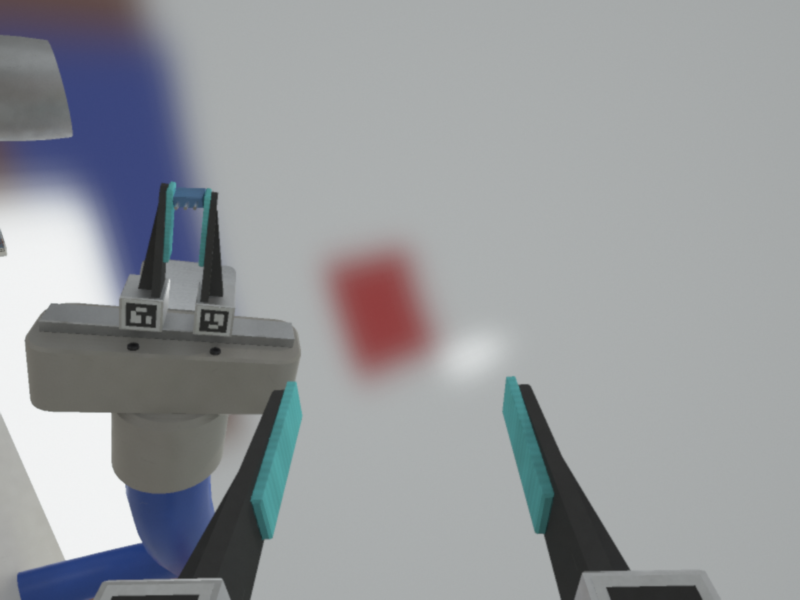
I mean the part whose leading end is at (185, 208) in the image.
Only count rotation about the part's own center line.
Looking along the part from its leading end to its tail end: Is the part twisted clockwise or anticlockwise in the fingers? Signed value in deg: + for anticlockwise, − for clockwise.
11
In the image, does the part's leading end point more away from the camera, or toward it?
Toward
